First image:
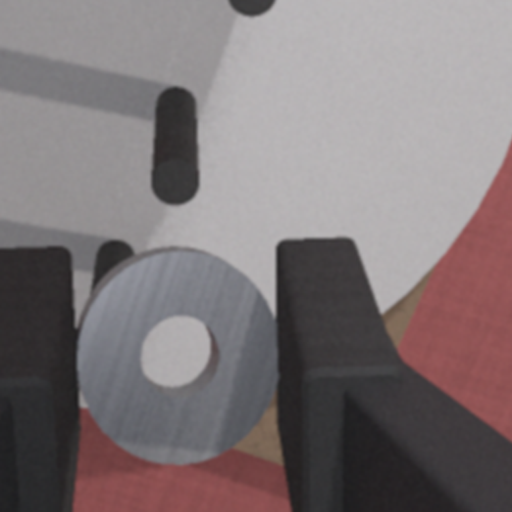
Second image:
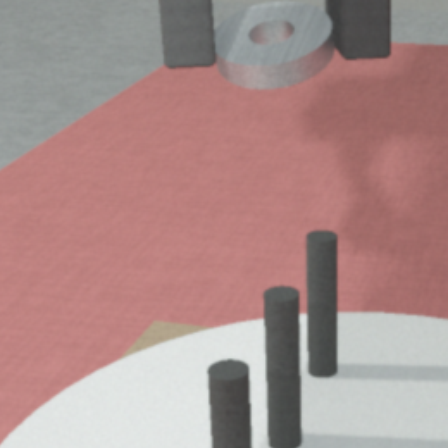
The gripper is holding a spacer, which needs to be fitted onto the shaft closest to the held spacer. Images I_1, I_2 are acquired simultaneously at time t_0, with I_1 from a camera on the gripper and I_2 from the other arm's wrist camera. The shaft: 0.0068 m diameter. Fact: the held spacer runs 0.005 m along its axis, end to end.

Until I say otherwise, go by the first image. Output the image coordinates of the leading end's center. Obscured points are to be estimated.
(172, 347)
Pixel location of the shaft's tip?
(175, 182)
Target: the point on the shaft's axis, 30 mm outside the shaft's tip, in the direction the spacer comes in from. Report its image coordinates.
(173, 286)
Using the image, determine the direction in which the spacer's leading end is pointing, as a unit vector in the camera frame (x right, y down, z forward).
[-0.15, 0.11, 0.98]
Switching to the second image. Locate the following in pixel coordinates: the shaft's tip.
(281, 293)
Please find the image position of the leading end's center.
(276, 56)
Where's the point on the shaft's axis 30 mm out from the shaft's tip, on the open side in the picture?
(277, 137)
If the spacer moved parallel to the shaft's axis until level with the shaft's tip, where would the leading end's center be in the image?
(281, 294)
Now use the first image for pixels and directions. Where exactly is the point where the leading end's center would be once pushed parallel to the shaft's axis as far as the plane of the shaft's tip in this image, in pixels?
(175, 178)
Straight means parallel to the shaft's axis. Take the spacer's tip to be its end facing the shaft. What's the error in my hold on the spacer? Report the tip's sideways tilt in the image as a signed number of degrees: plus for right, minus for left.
-9°
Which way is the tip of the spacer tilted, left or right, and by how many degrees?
Left, 9 degrees
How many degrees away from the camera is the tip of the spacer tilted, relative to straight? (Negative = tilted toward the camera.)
19°
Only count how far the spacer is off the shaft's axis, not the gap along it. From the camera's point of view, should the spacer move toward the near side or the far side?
Toward the far side.
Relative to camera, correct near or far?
Far
